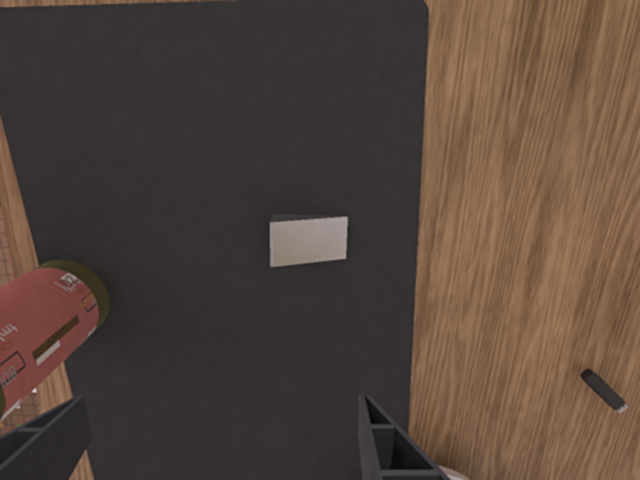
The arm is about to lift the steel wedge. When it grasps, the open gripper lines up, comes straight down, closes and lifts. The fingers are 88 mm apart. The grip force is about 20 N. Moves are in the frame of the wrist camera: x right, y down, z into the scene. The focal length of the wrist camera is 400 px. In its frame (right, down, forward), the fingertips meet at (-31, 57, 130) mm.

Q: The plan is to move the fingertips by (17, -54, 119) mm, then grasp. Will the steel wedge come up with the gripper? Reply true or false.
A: false

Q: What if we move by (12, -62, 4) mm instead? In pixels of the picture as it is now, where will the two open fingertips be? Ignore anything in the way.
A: (131, 225) and (394, 223)

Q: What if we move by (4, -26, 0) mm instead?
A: (101, 337) and (372, 335)

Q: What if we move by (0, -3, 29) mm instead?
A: (130, 377) and (351, 375)

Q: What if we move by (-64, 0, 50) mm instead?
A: (9, 367) and (205, 366)

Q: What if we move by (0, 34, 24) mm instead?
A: (123, 477) and (352, 475)

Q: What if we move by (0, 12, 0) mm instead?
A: (87, 455) and (358, 453)

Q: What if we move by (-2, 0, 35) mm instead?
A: (133, 379) and (346, 377)
